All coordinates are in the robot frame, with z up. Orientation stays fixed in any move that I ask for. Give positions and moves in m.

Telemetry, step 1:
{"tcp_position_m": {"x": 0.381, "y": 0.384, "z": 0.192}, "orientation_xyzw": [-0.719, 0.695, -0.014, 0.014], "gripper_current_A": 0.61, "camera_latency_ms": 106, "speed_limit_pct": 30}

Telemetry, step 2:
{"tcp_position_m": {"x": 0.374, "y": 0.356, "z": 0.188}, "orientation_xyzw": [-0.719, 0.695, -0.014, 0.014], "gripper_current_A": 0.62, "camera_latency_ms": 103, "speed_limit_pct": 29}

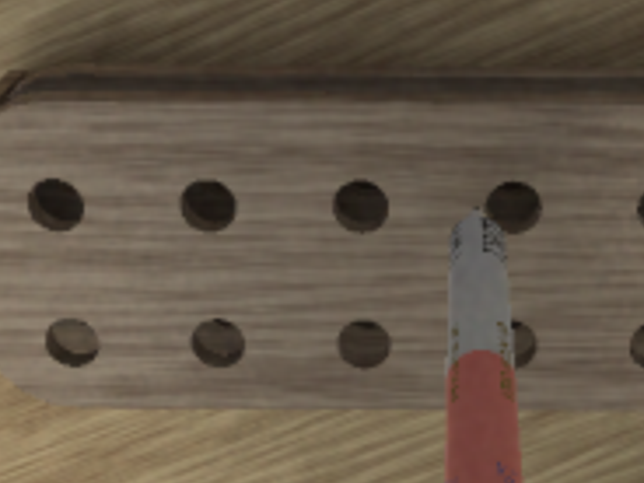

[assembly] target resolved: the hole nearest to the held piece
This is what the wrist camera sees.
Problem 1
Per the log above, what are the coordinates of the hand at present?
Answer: {"x": 0.374, "y": 0.356, "z": 0.188}
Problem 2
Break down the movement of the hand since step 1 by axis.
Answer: {"x": -0.007, "y": -0.028, "z": -0.004}
